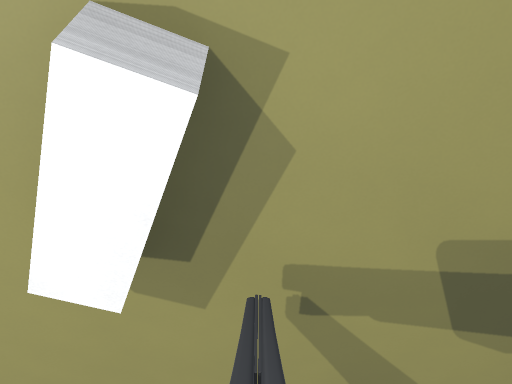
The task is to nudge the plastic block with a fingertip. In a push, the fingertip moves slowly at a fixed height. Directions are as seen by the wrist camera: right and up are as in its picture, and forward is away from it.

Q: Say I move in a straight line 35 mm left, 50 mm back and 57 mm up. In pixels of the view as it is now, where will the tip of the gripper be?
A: (78, 75)

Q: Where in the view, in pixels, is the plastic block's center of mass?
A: (107, 183)

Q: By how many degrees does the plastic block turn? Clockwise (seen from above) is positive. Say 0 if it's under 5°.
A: -30

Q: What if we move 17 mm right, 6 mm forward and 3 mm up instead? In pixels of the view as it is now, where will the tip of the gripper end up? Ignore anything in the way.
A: (313, 292)

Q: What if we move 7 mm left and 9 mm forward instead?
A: (237, 299)

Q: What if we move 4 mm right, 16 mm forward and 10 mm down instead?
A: (268, 324)

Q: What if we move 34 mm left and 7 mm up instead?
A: (147, 283)

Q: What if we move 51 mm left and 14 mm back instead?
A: (71, 321)
